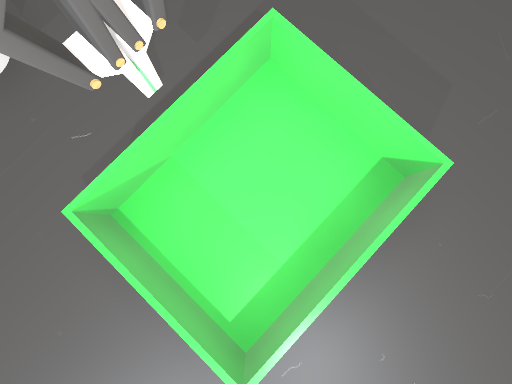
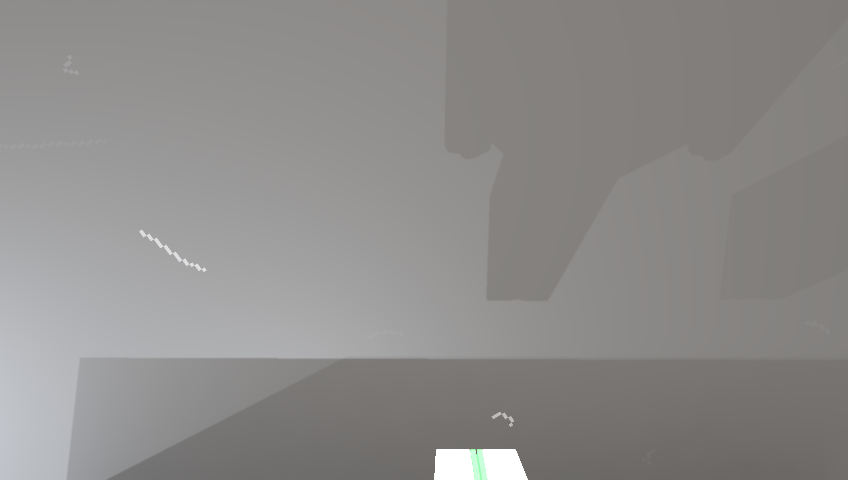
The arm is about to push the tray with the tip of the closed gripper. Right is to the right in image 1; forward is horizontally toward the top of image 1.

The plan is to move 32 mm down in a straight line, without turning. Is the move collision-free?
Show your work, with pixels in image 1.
Path of the gripper's tip: [144, 80] to [161, 102]
Height above the table: 41 mm to 10 mm
Nothing is in the way.
Answer: Yes
